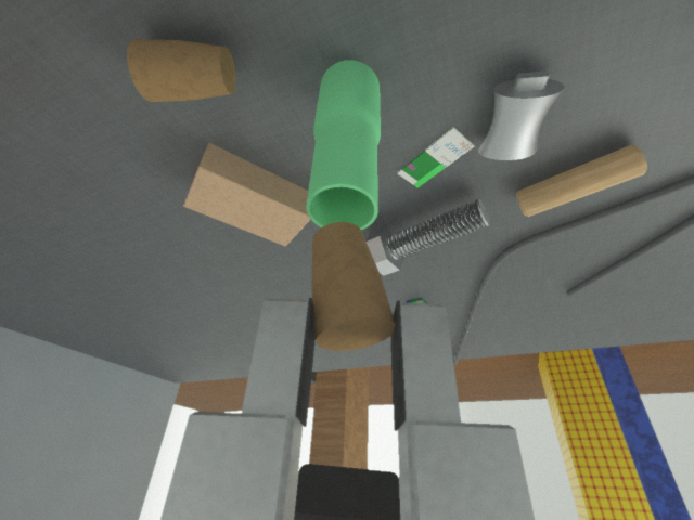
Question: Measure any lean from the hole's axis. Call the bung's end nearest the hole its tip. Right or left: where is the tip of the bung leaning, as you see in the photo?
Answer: left
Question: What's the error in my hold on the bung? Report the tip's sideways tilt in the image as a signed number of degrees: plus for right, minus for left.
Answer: -12°
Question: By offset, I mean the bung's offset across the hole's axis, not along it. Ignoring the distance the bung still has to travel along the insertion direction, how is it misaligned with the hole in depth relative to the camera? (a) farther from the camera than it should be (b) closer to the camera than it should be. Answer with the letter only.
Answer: a
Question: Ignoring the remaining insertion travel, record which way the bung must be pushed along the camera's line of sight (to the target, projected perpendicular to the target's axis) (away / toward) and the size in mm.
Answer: Toward, 5.5 mm
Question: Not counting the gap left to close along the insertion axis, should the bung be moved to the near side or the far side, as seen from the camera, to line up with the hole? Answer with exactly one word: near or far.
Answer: near
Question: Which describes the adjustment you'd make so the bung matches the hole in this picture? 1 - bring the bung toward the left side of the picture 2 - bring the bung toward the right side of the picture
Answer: 2
